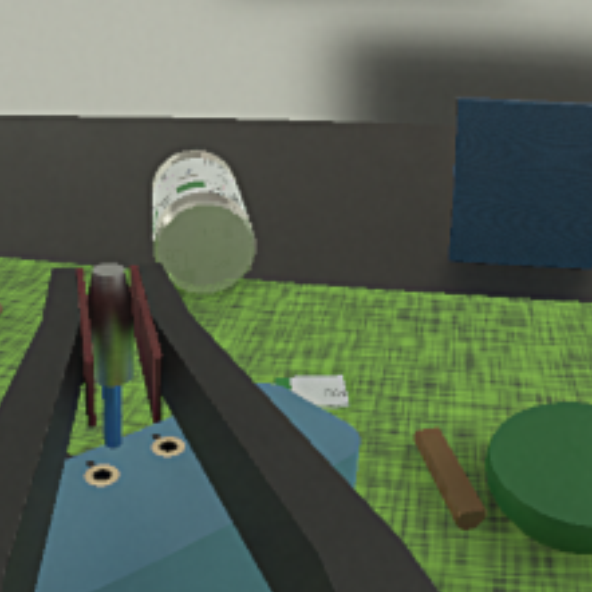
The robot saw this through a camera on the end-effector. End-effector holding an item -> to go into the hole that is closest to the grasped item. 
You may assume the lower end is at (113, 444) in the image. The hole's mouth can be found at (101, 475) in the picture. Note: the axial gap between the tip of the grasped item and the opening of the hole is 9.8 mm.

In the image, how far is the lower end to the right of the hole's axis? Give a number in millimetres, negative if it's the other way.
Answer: 3.1
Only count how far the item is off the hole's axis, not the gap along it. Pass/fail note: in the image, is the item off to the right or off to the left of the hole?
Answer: Off to the right
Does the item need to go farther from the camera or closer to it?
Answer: Farther from the camera, by 2.0 mm.
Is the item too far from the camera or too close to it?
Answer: Too close to the camera, by 2.0 mm.
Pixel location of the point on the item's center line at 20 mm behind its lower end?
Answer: (111, 366)
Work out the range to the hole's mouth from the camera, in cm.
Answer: 18.3 cm
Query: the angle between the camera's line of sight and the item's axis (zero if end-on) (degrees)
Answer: 54.3
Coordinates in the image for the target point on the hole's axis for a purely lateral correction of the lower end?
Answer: (98, 440)
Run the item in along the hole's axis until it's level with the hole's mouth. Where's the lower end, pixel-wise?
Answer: (116, 479)
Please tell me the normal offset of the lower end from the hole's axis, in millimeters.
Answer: 3.7
